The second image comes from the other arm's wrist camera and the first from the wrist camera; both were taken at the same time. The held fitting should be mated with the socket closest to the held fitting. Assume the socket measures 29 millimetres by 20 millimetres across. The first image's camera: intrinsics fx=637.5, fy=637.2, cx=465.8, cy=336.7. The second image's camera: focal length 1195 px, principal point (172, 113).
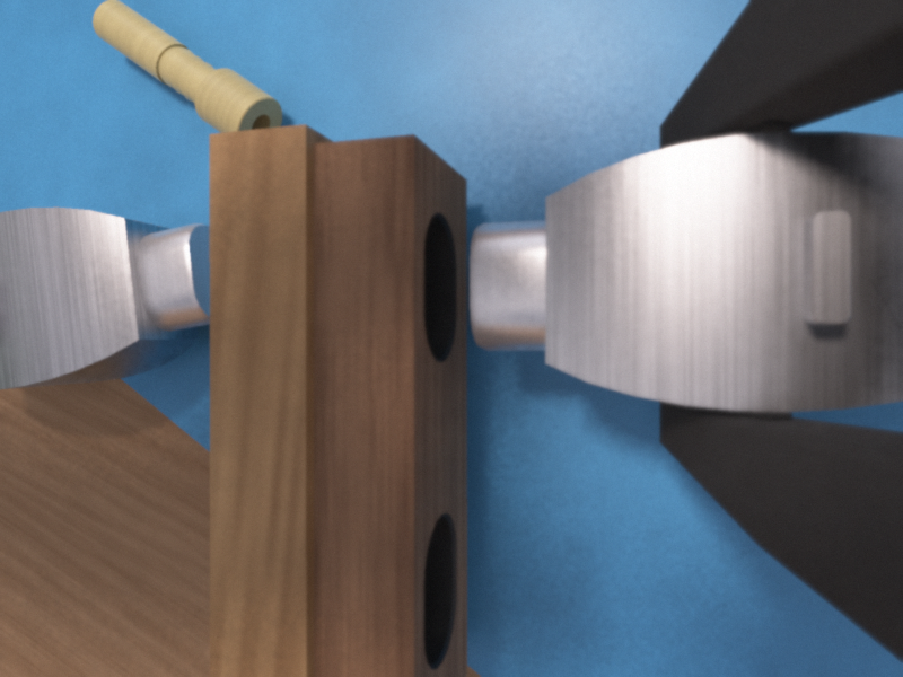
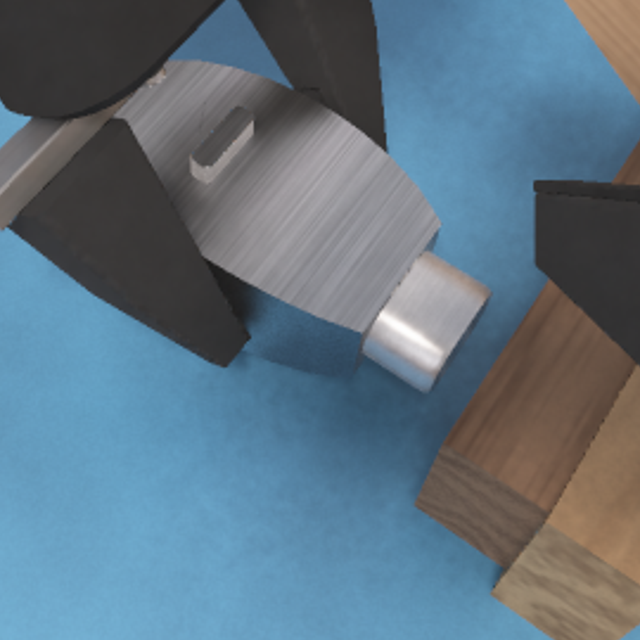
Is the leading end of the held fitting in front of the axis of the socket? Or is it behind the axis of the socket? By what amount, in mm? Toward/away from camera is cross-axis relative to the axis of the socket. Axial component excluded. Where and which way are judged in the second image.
Behind, 0.5 mm
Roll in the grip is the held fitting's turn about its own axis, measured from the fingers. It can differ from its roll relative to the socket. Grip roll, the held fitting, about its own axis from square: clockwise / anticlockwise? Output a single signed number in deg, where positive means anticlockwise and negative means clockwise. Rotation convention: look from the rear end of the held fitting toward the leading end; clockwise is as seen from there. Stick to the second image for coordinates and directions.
0
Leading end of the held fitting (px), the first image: (480, 287)
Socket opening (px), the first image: (441, 288)
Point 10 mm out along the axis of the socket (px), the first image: (488, 286)
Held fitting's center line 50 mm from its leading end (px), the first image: (748, 280)
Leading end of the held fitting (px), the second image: (461, 342)
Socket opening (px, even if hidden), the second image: (499, 364)
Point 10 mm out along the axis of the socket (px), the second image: (453, 335)
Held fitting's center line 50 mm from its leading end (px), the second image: (252, 211)
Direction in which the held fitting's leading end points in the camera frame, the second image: [0.80, 0.49, -0.36]
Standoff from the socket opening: 8.1 mm
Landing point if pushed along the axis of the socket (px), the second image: (498, 365)
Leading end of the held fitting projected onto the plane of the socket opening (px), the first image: (442, 287)
